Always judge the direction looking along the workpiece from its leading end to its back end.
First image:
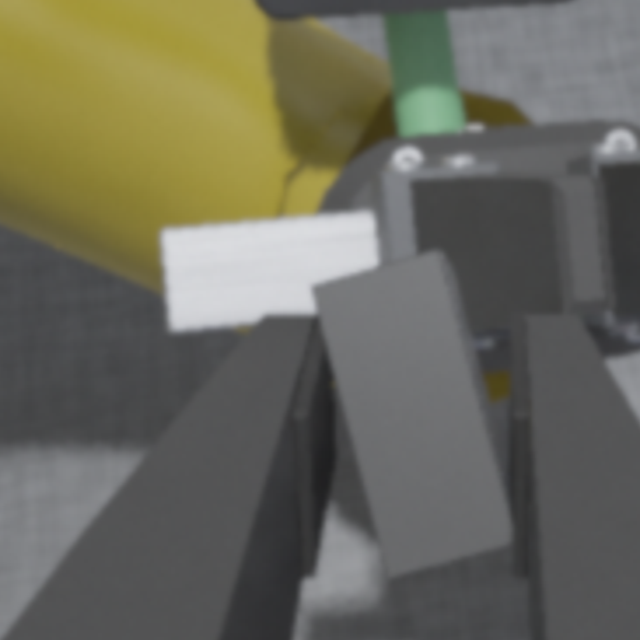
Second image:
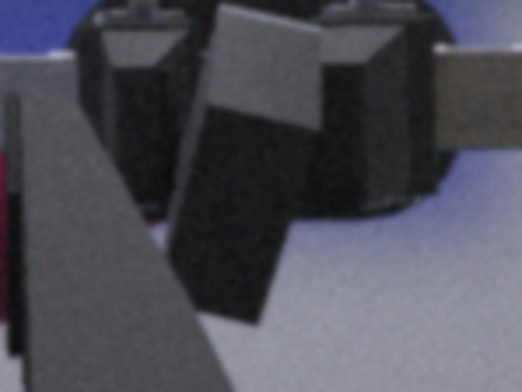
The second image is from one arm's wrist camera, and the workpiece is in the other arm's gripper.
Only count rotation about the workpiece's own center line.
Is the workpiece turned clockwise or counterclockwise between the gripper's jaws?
Clockwise

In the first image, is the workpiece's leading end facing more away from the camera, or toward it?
Away

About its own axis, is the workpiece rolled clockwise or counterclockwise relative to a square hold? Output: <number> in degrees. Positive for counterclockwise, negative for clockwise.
-16
